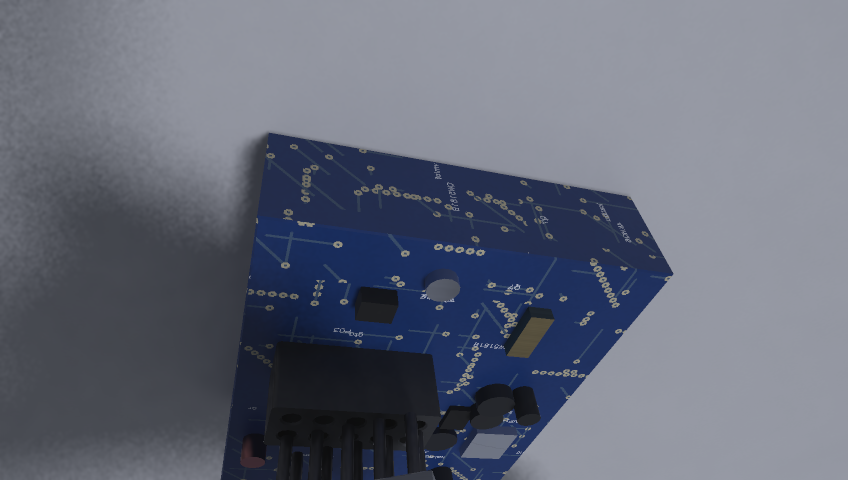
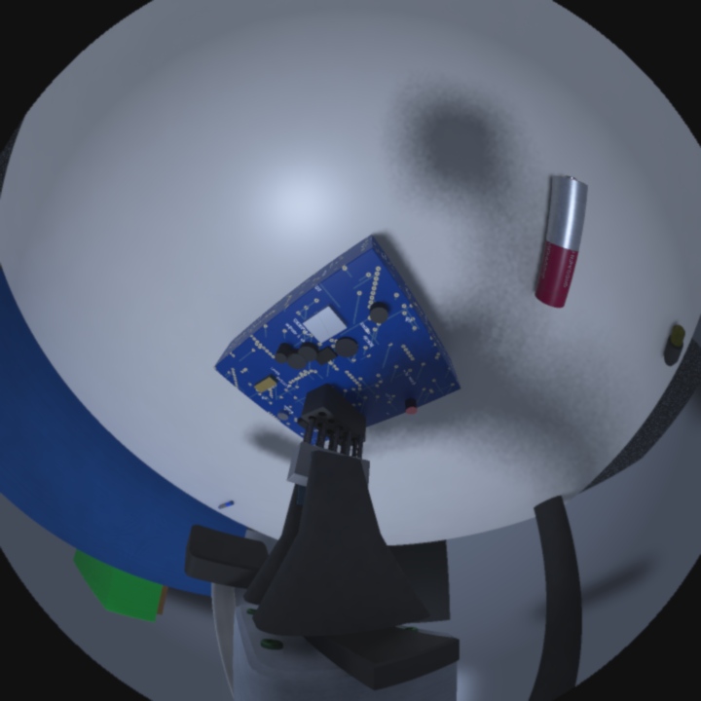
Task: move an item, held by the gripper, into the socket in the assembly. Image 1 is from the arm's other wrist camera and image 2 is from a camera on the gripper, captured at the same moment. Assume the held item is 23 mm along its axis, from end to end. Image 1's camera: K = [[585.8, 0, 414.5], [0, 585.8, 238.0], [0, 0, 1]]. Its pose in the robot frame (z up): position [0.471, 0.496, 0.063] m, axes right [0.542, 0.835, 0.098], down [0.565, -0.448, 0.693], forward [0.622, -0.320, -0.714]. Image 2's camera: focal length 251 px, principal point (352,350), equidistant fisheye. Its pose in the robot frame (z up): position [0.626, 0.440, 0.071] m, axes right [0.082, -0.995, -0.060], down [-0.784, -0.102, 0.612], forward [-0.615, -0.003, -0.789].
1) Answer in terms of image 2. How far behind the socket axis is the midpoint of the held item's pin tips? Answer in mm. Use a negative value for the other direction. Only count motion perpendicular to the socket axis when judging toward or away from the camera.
-0.4
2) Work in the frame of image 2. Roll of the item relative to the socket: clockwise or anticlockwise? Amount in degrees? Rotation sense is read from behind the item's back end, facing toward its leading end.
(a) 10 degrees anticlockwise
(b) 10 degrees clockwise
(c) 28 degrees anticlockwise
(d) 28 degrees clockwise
c
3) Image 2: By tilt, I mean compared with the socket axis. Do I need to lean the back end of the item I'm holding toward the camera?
Yes.
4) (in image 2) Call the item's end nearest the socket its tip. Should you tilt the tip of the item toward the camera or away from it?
away
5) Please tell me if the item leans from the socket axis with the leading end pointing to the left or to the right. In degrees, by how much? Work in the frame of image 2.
Right, 1 degree
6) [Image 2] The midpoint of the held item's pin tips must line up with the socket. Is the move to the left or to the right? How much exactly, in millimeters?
Left, 0.3 mm
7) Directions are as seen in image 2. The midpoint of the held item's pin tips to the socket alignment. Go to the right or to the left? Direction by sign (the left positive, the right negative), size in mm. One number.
+0.3
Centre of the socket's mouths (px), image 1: (352,430)
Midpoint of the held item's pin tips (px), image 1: (352,435)
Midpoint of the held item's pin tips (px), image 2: (335,430)
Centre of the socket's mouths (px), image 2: (334,430)
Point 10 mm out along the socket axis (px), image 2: (331,451)
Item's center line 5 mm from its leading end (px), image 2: (333,442)
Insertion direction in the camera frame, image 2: [0.06, -0.61, 0.79]
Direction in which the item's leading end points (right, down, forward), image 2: [0.09, -0.67, 0.73]
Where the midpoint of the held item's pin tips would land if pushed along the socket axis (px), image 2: (335,429)
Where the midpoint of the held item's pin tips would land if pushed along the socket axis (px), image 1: (352,432)
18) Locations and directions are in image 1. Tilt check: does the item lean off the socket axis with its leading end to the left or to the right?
Right
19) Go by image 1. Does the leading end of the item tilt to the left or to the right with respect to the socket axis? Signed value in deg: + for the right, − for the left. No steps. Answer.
+2
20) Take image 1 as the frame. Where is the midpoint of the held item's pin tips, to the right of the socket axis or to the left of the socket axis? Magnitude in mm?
0.0 mm
